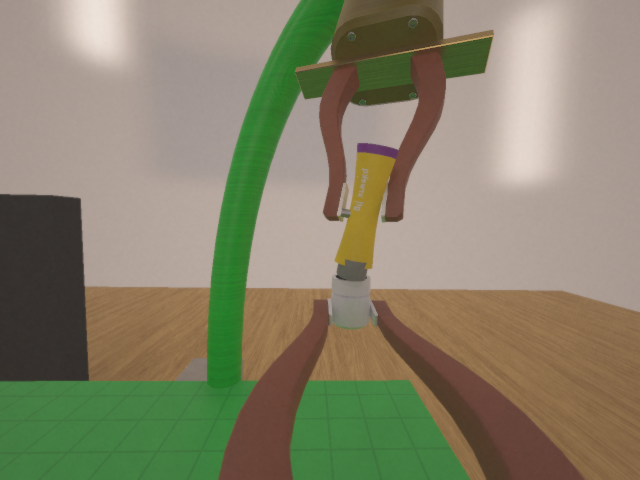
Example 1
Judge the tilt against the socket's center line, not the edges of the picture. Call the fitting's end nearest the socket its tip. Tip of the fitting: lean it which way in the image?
Right
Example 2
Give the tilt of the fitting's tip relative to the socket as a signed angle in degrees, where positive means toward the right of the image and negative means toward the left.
-10.1°
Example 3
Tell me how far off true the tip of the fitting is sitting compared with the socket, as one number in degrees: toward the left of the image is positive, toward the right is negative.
10.1°
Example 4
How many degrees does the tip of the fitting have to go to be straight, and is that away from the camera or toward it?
5.2°, toward the camera
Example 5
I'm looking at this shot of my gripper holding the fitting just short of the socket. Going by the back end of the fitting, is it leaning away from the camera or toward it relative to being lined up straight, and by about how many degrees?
Toward the camera, 5.2°
